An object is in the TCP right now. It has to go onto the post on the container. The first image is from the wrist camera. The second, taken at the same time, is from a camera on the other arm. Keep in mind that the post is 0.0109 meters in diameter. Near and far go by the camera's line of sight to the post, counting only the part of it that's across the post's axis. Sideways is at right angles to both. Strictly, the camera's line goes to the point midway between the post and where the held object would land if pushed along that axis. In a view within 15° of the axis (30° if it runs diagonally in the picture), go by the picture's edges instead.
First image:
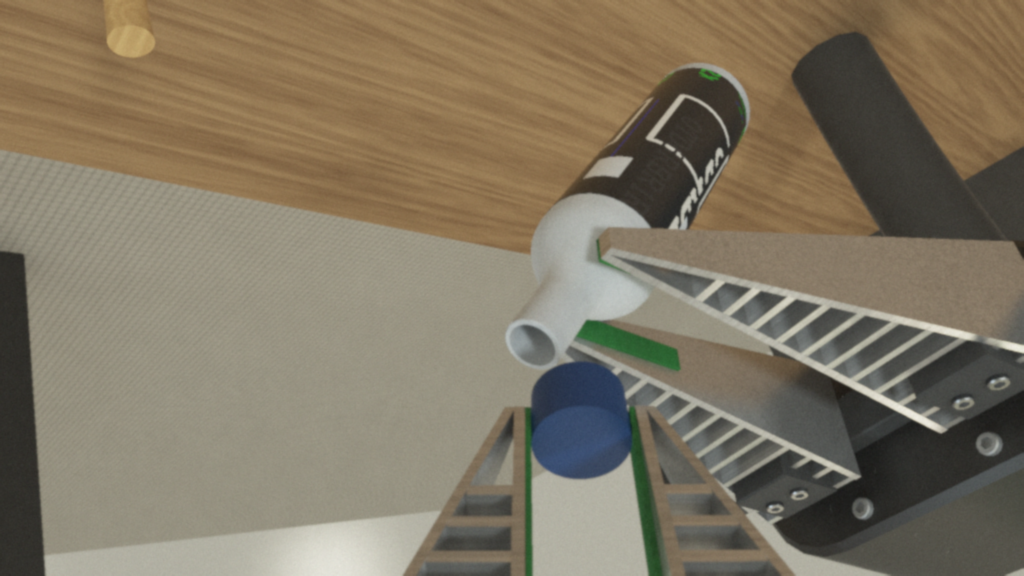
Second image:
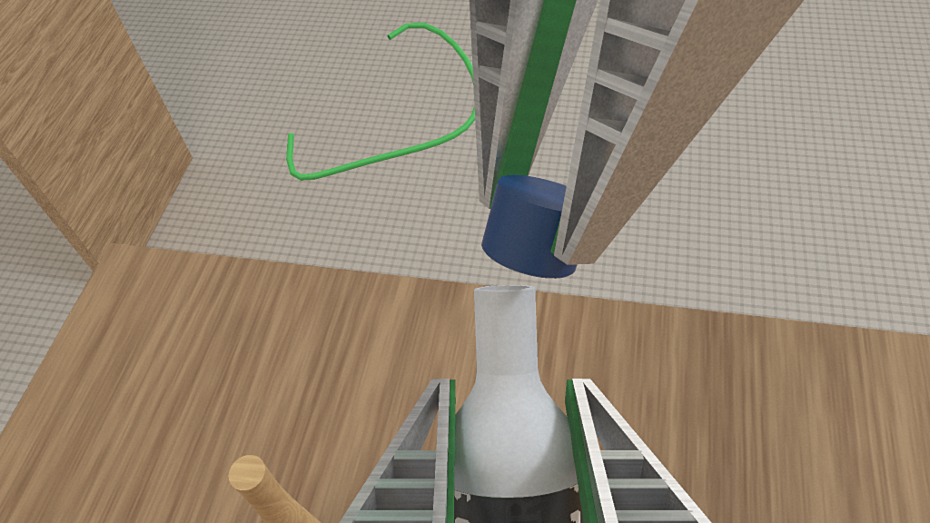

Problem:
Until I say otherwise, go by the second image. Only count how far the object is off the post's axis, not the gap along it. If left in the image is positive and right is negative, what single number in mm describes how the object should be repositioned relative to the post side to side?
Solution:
+4.2 mm
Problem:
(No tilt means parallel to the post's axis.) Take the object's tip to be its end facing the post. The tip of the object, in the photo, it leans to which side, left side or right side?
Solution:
left
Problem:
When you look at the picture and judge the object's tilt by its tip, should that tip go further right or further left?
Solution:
The tip should go further right.
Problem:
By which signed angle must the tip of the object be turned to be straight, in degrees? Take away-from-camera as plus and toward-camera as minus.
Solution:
-19°
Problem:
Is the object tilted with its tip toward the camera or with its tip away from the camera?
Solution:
It's tilted 19° with its tip away from the camera.
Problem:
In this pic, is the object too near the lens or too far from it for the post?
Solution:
Too near
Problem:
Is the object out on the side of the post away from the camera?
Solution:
No
